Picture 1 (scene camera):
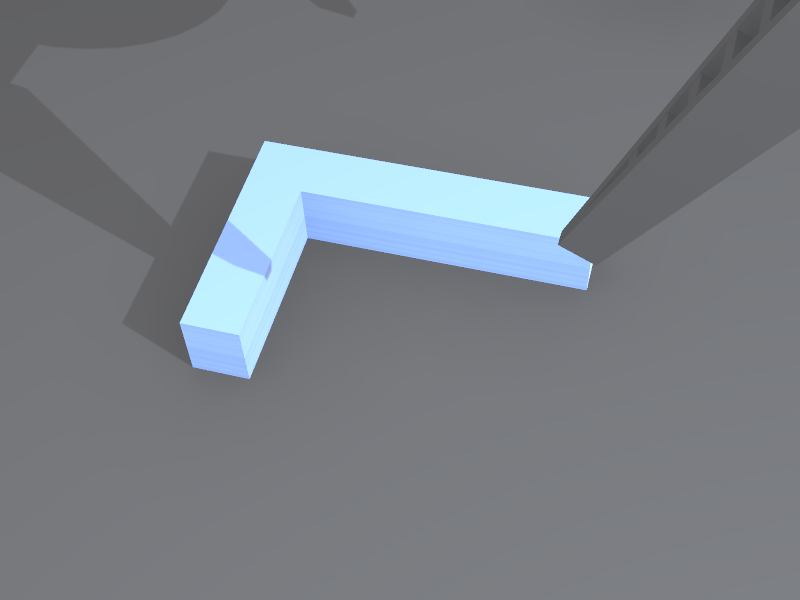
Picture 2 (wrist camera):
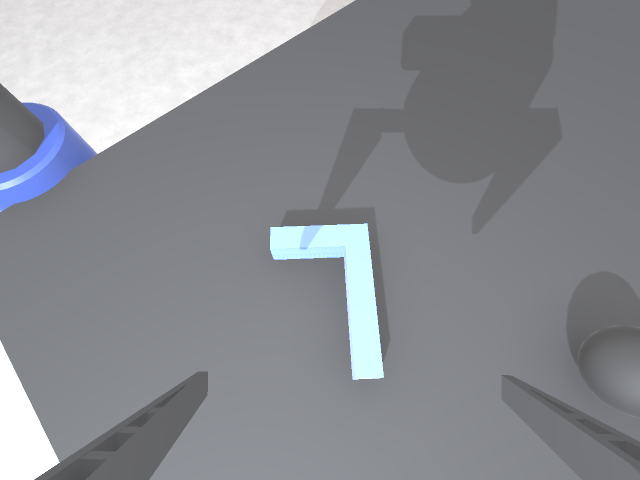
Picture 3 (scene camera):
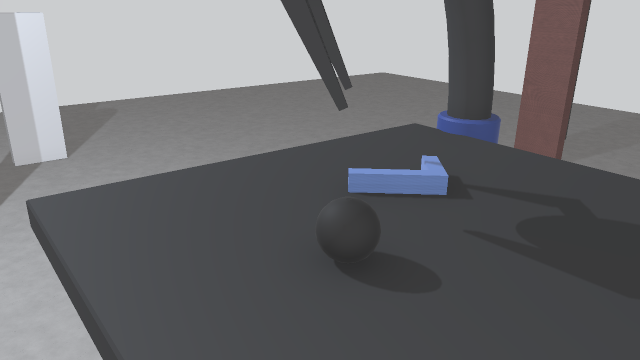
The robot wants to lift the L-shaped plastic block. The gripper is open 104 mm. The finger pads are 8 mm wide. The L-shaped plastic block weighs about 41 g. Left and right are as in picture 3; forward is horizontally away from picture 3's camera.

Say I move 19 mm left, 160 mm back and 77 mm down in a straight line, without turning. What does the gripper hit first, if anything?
The ball
